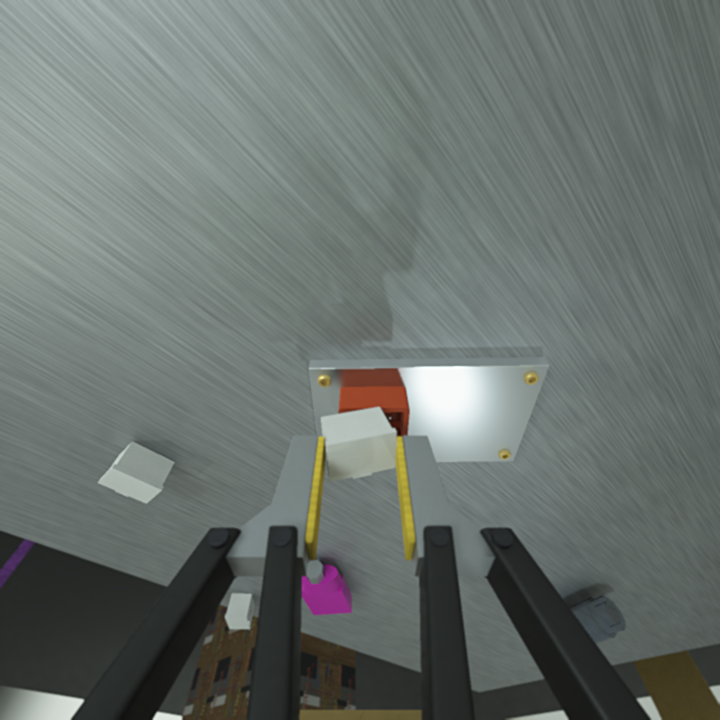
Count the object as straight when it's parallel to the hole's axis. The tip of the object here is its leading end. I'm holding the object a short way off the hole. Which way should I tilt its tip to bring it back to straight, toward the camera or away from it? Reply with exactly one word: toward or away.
toward
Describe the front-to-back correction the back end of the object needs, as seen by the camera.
Leaning away from the camera
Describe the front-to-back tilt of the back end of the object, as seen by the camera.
Leaning toward the camera
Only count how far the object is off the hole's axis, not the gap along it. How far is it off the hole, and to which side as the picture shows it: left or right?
8.3 mm to the left
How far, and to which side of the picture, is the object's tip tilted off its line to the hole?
15° to the left
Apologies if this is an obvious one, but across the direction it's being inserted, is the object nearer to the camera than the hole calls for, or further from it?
nearer
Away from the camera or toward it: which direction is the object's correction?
Away from the camera.
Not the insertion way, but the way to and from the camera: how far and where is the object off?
3.7 mm too close to the camera
